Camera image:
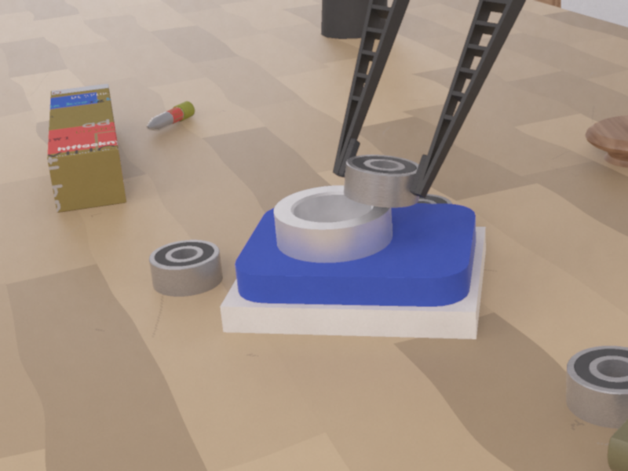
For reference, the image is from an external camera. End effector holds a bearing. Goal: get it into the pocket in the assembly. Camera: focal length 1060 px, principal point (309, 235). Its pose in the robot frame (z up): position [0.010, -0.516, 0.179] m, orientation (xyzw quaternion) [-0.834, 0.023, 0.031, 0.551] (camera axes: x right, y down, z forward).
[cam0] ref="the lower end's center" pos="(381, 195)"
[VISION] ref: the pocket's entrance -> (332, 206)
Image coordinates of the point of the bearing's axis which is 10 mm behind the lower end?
(383, 169)
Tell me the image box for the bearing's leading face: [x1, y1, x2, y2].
[343, 184, 418, 207]
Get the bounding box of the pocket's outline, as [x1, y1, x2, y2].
[293, 192, 371, 221]
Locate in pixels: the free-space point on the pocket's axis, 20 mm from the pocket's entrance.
(328, 155)
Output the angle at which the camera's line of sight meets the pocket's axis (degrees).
68
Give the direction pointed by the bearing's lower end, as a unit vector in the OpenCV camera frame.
[-0.08, 0.94, 0.33]
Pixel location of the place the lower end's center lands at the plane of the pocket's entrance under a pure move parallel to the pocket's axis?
(381, 201)
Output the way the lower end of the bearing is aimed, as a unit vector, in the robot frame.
[-0.15, -0.07, -0.99]
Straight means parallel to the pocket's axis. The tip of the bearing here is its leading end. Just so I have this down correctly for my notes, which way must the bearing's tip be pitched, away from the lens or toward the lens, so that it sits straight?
Away
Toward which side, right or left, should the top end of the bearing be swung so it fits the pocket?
left
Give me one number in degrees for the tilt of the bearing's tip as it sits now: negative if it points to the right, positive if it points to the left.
+9°
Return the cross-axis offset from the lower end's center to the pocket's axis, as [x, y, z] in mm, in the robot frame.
[-18.4, -1.0, 0.0]
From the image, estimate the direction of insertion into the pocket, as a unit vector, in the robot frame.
[0.00, 0.00, -1.00]
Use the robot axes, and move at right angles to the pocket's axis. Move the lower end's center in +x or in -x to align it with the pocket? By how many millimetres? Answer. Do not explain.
18 mm -x
